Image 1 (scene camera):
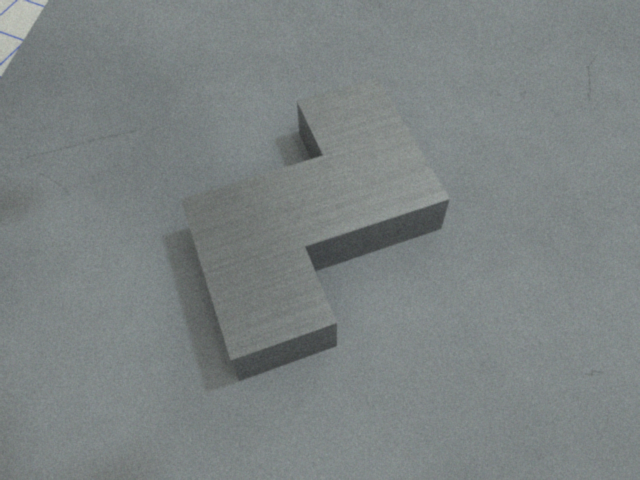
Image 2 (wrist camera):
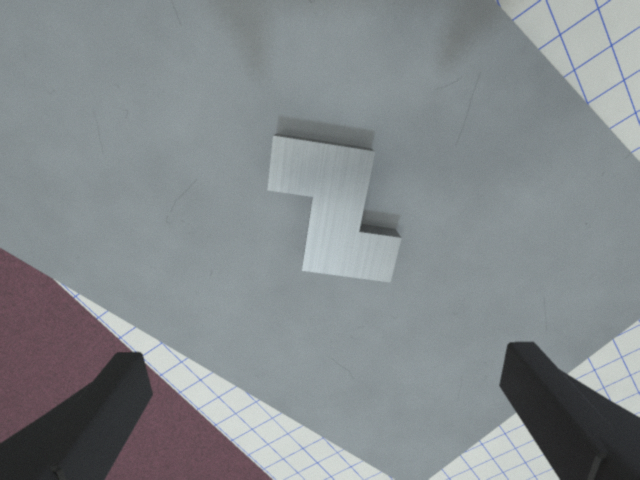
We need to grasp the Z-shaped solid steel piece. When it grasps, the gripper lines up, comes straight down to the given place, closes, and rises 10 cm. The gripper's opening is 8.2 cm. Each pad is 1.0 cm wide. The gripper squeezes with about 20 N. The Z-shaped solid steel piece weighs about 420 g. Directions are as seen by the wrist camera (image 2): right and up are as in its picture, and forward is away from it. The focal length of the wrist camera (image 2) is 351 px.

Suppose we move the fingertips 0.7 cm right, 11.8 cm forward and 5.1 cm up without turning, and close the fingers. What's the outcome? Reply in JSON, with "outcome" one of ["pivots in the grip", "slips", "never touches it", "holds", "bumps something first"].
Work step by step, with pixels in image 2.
Open fingertips: [262, 204] and [406, 200]
Their height above the table: 0.5 cm
Way in: clear.
The fingers overlap it by 1.1 cm from their tips.
Width at the pads: 3.0 cm
Once gripped, the pads press on it about 10° from head-on.
Weight: about 420 g
Center of mass: [335, 210], 0.4 cm horizontally from the middle of where it's gripped
The pads can hold that.
Answer: {"outcome": "holds"}

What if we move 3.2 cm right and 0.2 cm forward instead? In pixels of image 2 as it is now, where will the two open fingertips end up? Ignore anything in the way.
[285, 370] and [631, 361]

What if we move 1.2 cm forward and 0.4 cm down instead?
[171, 372] and [478, 364]

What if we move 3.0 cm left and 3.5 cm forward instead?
[110, 333] and [356, 326]

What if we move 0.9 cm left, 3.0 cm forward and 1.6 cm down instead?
[164, 389] and [423, 382]
